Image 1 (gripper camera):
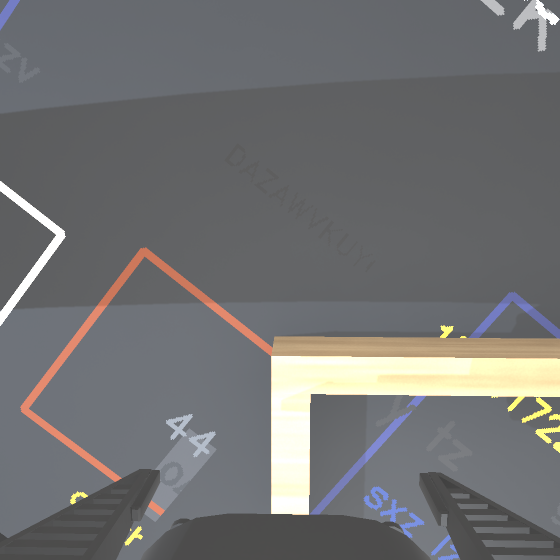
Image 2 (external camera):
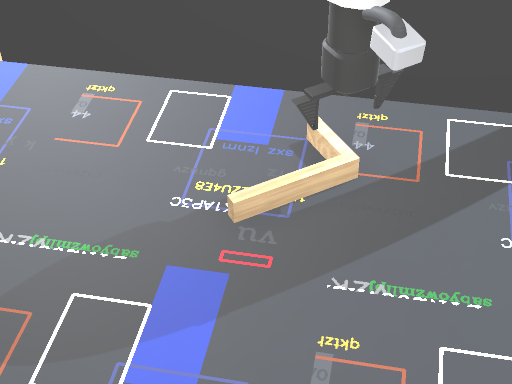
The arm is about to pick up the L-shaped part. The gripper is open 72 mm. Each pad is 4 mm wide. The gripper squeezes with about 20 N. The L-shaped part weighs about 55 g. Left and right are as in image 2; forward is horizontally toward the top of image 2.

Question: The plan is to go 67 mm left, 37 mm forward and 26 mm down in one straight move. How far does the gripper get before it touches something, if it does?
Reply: All the way
